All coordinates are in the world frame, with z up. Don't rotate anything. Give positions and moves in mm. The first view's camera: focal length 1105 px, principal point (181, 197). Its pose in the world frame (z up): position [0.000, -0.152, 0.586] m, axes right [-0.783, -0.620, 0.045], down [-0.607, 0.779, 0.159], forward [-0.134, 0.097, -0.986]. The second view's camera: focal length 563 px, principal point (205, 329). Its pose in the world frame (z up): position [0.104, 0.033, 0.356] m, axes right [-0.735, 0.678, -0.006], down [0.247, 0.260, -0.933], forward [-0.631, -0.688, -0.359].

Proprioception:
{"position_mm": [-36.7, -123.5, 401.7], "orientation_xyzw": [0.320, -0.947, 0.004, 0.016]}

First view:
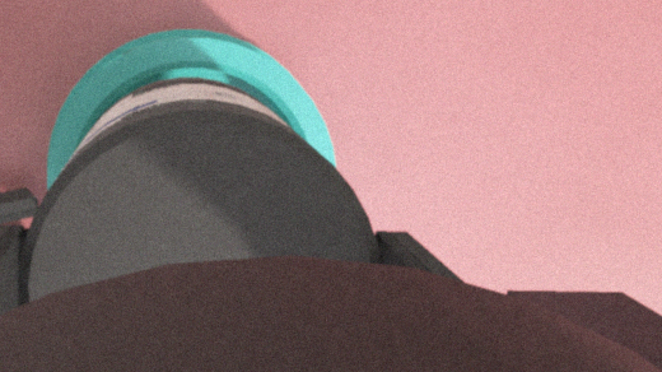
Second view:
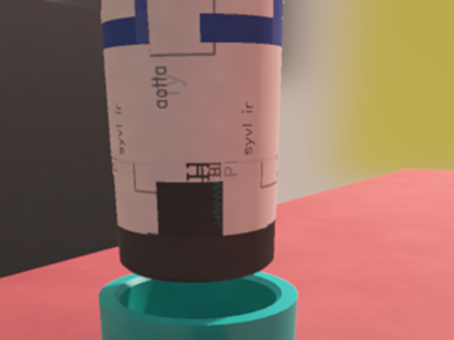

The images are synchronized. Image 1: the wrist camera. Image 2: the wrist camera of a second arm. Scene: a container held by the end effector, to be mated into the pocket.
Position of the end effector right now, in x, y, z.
[-36.7, -123.5, 401.7]

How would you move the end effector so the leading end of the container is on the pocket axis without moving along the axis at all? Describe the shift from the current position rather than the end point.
[-1.4, -1.2, 0.0]
